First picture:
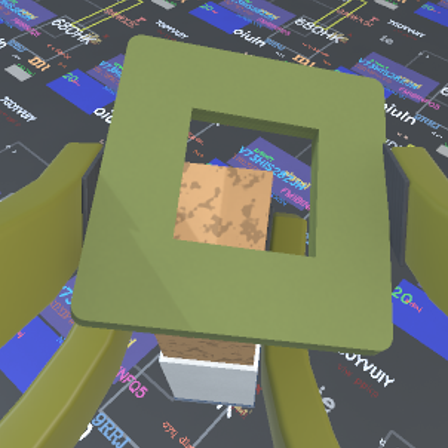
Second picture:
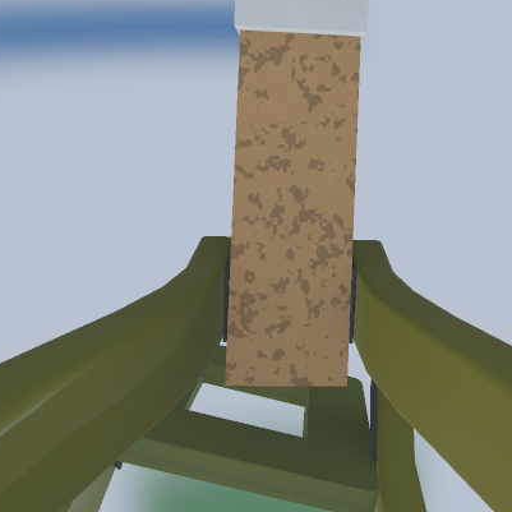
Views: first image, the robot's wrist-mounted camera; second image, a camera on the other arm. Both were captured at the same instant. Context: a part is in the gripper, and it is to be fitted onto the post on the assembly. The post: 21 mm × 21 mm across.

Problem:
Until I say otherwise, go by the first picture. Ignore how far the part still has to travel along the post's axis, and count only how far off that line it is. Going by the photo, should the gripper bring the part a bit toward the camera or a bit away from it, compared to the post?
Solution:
A bit toward the camera, 2.1 mm.
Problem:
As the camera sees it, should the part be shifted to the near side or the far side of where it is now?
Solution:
the near side
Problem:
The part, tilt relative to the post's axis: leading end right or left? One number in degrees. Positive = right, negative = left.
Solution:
-12
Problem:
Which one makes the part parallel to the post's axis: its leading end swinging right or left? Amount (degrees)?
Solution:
12° right
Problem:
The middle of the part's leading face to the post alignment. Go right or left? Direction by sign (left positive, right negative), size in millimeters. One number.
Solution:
6.9
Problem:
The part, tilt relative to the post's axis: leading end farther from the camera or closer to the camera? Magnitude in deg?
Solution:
2° farther
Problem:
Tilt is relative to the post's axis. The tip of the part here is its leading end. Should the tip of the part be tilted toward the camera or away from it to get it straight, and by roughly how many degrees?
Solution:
Toward the camera, 2°
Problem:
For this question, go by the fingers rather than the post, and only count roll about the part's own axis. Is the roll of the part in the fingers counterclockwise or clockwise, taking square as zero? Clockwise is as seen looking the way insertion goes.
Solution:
clockwise
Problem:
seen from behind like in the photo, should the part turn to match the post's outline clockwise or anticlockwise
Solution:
clockwise
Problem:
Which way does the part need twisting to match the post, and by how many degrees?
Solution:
Clockwise, 3°
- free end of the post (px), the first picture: [205, 221]
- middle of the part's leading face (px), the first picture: [246, 189]
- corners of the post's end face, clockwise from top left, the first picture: [157, 159], [273, 171], [259, 290], [131, 277]
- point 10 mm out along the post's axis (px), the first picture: [203, 199]
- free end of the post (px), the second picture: [287, 363]
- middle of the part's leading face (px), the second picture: [252, 397]
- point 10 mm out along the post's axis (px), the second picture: [285, 416]
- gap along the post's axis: 7.8 mm
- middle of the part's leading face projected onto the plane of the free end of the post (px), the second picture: [254, 356]
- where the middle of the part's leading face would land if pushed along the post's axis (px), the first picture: [245, 207]
